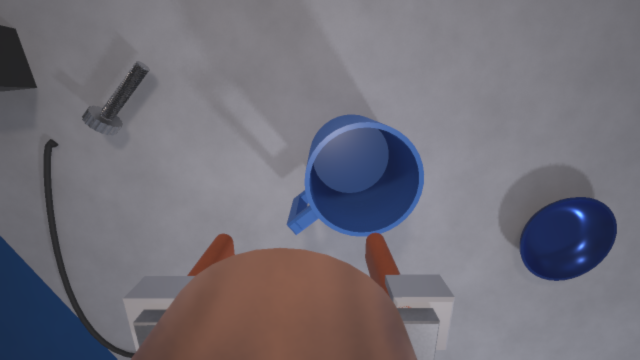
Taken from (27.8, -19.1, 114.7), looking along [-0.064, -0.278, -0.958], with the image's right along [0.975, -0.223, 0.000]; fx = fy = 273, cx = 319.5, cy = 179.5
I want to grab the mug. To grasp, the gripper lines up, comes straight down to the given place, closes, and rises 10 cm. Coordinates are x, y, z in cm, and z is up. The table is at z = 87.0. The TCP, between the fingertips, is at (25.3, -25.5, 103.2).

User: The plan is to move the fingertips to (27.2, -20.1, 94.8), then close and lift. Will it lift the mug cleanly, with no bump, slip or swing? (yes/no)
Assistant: no

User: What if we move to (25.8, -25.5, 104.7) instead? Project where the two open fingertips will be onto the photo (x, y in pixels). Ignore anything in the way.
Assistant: (234, 265) and (381, 264)

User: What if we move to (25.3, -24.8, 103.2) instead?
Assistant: (229, 234) and (362, 233)

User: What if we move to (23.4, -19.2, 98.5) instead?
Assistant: (193, 119) and (300, 118)

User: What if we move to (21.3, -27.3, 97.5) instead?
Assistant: (212, 238) and (300, 238)

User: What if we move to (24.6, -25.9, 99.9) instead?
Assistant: (241, 227) and (346, 226)

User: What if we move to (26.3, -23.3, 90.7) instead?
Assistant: (279, 151) and (348, 150)

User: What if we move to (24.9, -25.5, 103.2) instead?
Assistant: (225, 251) and (355, 250)
